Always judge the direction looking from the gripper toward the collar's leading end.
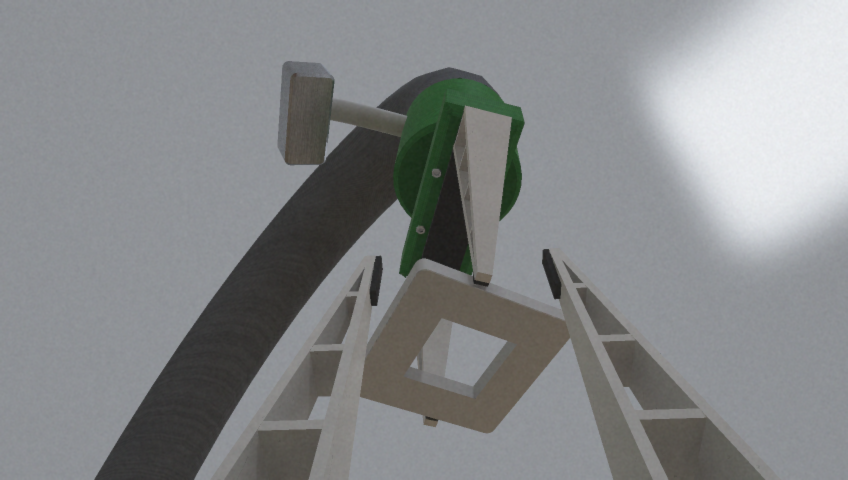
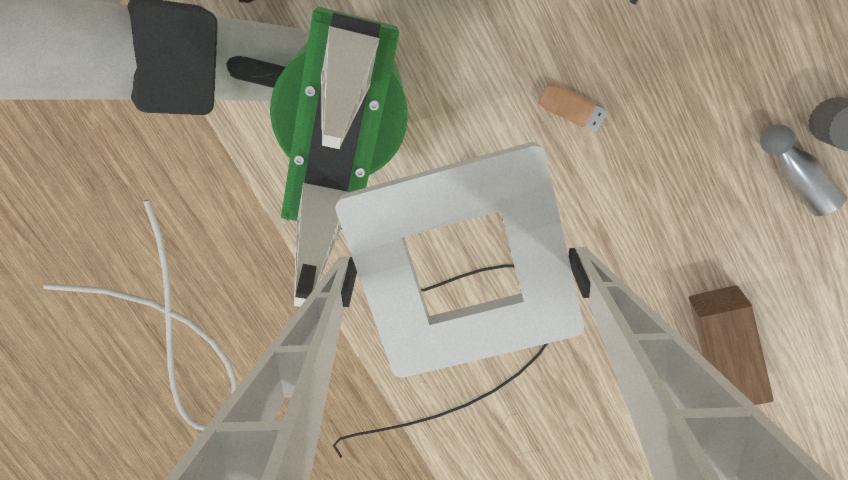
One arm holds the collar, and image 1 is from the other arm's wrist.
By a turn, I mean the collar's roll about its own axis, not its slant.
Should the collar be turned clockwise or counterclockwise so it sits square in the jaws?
Clockwise
